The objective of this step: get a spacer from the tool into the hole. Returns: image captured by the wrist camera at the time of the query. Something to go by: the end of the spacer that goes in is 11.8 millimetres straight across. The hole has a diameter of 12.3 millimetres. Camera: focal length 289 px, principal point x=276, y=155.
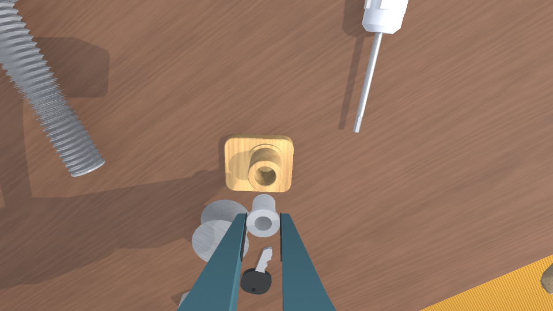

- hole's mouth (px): x=264, y=176
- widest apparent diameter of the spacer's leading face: 23 px
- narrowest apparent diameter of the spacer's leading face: 19 px
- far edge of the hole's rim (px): x=264, y=186
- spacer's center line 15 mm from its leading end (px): x=263, y=221
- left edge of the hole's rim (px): x=254, y=176
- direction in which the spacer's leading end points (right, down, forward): [-0.01, -0.40, 0.92]
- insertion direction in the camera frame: [-0.01, -0.40, 0.92]
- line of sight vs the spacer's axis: 33°
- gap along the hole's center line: 16.6 mm
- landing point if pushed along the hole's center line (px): x=265, y=187
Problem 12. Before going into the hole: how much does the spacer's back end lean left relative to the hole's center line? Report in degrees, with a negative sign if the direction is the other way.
-1
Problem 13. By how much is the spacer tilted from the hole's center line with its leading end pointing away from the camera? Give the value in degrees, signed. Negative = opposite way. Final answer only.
0
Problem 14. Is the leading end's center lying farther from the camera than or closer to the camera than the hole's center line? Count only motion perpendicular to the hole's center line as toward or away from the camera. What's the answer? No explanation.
farther
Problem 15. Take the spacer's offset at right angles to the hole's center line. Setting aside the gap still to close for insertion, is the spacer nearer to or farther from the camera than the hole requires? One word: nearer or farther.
farther
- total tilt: 1°
